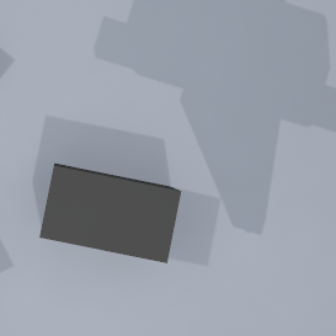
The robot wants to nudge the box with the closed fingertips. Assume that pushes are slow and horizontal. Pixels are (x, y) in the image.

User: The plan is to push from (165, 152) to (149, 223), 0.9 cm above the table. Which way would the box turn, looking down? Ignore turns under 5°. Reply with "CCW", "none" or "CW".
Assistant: CW
